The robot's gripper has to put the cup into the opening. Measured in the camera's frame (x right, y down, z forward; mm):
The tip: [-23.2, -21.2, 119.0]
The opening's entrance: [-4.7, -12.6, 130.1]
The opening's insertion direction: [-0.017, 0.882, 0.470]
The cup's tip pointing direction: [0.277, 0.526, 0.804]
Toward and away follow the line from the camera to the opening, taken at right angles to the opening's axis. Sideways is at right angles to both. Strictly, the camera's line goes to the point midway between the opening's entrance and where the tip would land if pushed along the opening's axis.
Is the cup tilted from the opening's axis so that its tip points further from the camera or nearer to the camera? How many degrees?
further, 27 deg
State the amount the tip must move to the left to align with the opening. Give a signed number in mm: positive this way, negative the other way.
-19.3
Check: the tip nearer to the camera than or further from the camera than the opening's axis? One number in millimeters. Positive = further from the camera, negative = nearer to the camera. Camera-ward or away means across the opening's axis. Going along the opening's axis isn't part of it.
-3.6
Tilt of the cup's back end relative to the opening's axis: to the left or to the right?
left
